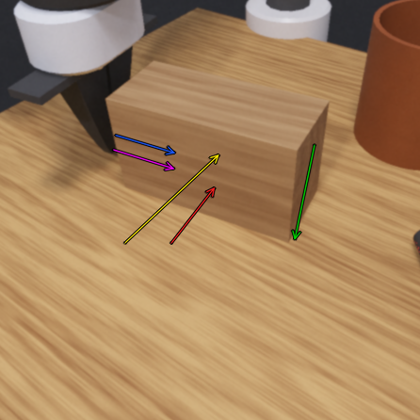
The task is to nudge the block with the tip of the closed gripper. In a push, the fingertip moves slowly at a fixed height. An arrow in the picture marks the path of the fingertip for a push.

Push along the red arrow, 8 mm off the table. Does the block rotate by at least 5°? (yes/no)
no
